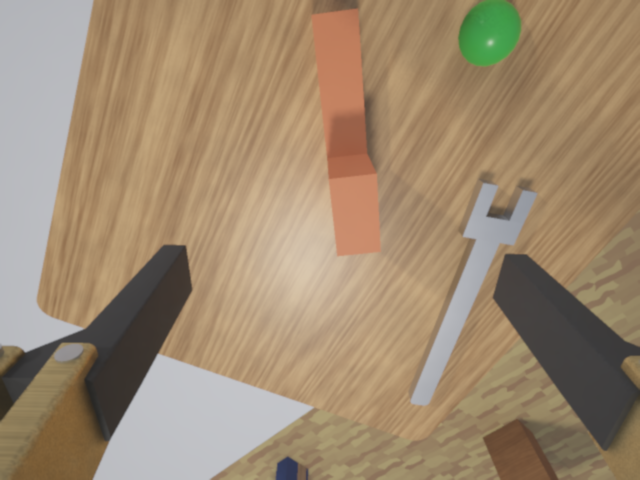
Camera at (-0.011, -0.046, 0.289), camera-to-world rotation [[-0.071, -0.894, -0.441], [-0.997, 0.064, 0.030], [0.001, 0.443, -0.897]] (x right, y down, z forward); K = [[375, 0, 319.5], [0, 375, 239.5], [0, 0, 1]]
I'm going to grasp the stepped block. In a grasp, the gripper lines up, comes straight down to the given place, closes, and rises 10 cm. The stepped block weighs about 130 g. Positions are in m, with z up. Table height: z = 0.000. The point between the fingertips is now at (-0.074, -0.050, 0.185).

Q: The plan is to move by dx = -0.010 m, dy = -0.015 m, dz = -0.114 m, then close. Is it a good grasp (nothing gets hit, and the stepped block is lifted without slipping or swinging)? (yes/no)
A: no

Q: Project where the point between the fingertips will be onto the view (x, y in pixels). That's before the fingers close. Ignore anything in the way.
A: (359, 187)

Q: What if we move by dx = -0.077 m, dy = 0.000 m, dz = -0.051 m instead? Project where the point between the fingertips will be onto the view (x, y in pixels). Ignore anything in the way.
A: (345, 347)

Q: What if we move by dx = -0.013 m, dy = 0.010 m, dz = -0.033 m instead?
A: (316, 260)

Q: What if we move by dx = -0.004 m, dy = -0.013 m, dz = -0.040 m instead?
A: (371, 230)

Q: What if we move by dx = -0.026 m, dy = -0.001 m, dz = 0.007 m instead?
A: (352, 350)

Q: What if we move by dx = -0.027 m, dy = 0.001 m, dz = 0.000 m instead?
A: (346, 337)

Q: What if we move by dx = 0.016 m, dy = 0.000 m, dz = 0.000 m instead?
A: (342, 226)

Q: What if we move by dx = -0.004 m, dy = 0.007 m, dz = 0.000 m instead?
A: (323, 284)

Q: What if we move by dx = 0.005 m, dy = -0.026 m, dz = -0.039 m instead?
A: (401, 208)
